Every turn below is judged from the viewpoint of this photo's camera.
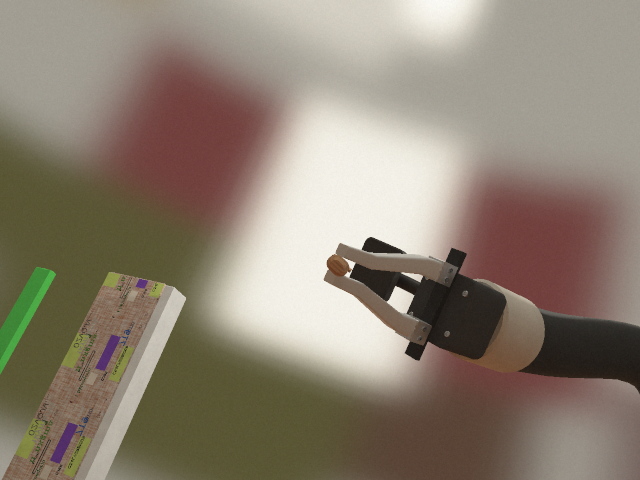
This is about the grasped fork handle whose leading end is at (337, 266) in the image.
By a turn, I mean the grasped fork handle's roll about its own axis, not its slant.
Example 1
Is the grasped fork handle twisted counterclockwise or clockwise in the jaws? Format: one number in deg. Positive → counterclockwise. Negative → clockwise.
-18

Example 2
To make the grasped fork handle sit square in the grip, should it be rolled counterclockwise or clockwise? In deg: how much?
18° counterclockwise
